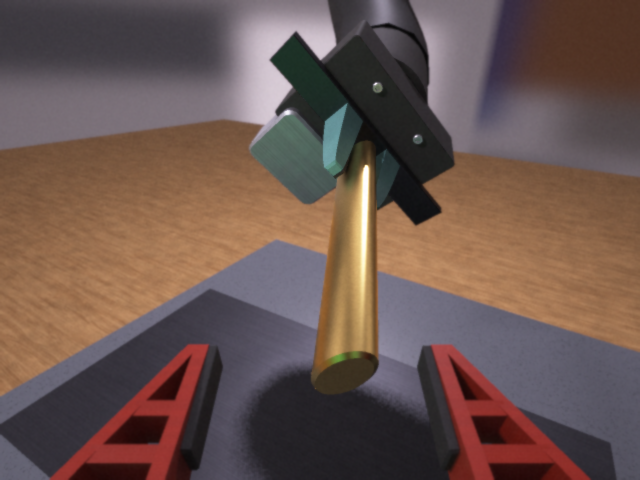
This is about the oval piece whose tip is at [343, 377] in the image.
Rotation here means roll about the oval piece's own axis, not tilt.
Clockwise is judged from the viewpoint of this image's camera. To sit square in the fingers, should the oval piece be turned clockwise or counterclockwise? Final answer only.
clockwise

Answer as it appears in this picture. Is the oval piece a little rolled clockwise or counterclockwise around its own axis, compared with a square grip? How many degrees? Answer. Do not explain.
counterclockwise, 17 degrees

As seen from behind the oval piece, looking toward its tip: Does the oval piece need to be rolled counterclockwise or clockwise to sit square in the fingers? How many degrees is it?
counterclockwise, 17 degrees

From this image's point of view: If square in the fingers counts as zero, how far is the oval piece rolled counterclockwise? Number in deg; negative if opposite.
17

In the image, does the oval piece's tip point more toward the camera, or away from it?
toward
